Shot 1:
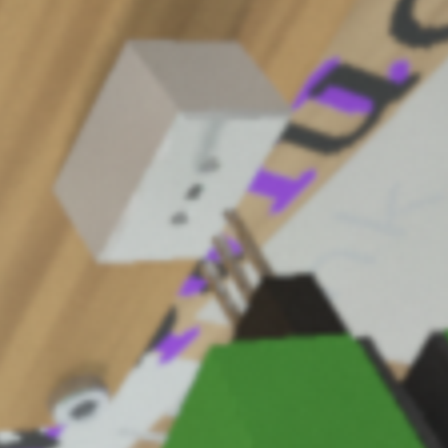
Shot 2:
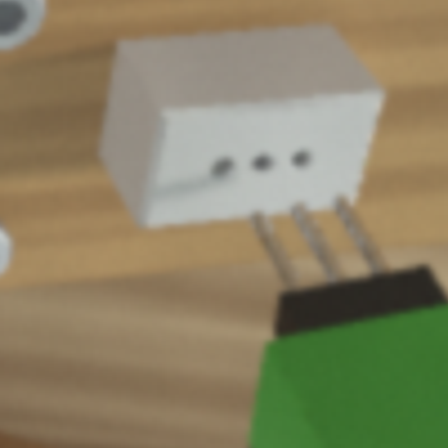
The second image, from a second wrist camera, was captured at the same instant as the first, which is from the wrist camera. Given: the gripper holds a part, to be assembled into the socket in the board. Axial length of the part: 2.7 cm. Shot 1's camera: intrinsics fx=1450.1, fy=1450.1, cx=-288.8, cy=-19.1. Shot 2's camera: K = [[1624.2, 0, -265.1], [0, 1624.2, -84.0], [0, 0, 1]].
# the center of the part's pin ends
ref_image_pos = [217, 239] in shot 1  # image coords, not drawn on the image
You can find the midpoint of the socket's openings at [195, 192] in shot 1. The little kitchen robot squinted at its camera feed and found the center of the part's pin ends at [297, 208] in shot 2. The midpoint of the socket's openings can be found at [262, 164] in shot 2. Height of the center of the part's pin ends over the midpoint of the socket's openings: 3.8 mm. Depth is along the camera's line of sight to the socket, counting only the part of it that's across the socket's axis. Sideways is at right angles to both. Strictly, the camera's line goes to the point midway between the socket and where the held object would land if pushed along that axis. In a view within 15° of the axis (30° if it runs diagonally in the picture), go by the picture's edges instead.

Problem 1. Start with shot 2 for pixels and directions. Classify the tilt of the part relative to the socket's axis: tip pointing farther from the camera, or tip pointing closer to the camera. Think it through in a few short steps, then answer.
Tip at [297, 208]
10 mm back along its center line: [376, 345]
If it were straight, that would be at [380, 332]
The difference has a component of 10.7 px farther from the camera
At about 11.74 px/mm, that's 10.7 / 11.74 = 0.9 mm
Its rear end leans asin(0.9 / 10) = 5° that way, so its tip points closer to the camera
Answer: closer

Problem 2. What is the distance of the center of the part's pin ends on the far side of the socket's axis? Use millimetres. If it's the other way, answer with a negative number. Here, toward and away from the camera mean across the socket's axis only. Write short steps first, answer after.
Shot 2: tip at [297, 208], socket at [262, 164]
Shot 1: tip at [217, 239], socket at [195, 192]
Let g be the gap along the axis, d the offset away from shot 2's camera, and s the offset to the right in shot 2
s ≈ 0.3 mm
In shot 2 it looks 3.2 mm out along the axis: 0.74 g + 0.67 d = 3.2
In shot 1 it looks -0.6 mm across the axis (right is positive): -0.98 d - 0.22 s = -0.6
Solving: g = 3.8 mm, d = 0.5 mm
Answer: 0.5

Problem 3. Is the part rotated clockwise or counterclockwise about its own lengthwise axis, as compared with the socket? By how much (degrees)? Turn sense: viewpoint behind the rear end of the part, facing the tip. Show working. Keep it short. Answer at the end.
Across its tip, its midline runs from [249, 217] to [346, 198]
Matched to the socket, that would run from [250, 213] to [345, 203]
So it's rolled about 8° counterclockwise
Answer: 8° counterclockwise

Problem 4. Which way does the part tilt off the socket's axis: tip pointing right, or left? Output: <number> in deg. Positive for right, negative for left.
3
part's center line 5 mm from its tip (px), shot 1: [251, 298]
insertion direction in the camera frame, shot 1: [-0.26, -0.61, 0.75]
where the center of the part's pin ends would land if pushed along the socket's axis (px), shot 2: [270, 167]
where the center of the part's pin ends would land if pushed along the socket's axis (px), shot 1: [188, 198]

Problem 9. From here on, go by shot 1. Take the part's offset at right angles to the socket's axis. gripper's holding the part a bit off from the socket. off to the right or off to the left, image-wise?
to the left

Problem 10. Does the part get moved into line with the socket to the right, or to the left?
right
